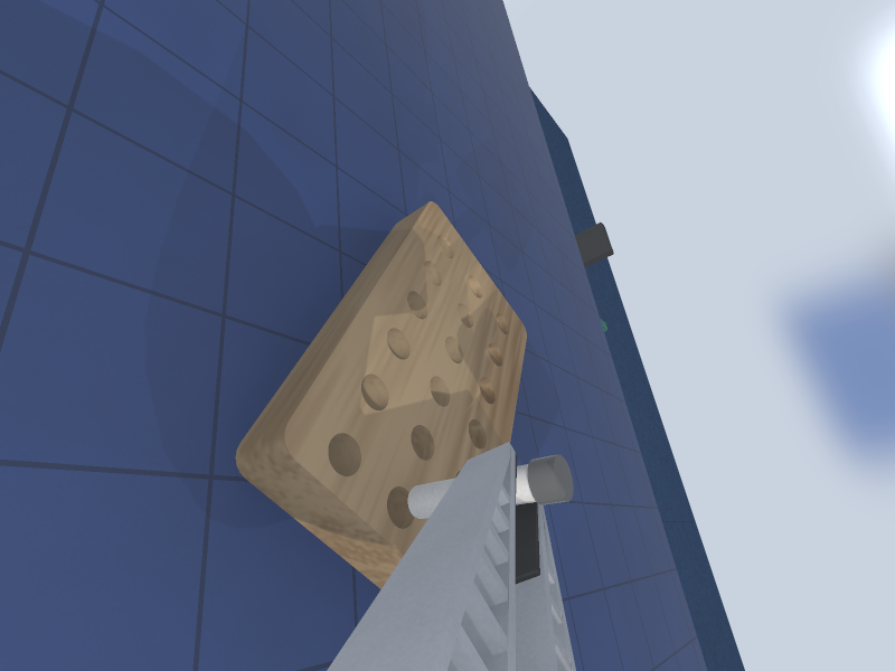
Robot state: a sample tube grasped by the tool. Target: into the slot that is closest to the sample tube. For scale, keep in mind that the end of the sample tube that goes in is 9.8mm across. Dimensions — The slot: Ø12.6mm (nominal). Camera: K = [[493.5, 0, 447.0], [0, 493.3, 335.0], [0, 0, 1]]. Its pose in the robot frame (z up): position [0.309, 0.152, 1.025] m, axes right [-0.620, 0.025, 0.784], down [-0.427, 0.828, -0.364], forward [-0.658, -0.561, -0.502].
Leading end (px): [416, 502]
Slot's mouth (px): [401, 507]
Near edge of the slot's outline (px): [387, 510]
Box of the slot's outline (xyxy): [387, 486, 414, 528]
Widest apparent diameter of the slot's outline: 43 px
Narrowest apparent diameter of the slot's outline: 27 px
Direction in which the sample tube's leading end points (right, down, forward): [-0.82, 0.30, 0.49]
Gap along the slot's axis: 6.7 mm
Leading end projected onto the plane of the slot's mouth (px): [400, 506]
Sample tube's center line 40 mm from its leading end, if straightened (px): [531, 472]

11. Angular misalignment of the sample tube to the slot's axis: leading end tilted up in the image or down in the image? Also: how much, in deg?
Up, 4°

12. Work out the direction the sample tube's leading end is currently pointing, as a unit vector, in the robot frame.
[0.06, -0.05, -1.00]

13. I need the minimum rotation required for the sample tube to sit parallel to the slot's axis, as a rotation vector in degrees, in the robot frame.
[3, 3, 0]

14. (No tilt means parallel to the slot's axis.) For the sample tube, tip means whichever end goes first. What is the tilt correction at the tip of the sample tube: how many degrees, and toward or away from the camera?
2° away from the camera

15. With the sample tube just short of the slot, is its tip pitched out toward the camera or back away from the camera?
Out toward the camera

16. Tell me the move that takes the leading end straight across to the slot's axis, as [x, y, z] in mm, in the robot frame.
[-0.3, 0.1, 0.0]
